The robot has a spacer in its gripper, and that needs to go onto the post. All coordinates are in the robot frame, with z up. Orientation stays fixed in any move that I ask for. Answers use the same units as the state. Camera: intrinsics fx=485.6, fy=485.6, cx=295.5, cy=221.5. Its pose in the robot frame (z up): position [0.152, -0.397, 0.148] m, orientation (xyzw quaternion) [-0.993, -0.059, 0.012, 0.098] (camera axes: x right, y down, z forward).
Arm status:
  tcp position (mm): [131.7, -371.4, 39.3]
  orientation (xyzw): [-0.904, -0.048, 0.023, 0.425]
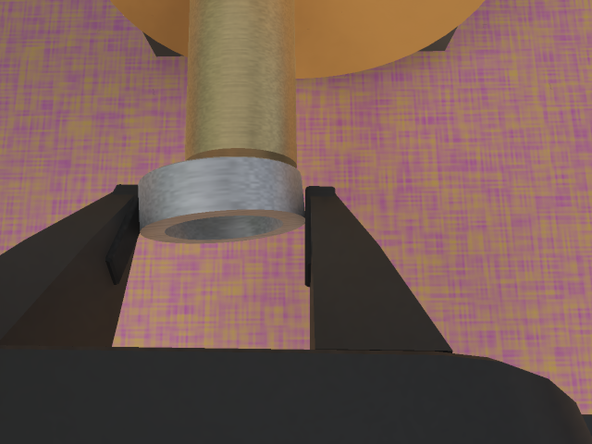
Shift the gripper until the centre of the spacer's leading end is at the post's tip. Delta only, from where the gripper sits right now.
[4.2, 3.6, 1.8]
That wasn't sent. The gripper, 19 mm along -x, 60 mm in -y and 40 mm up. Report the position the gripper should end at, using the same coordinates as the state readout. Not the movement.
[112.7, -431.4, 79.3]
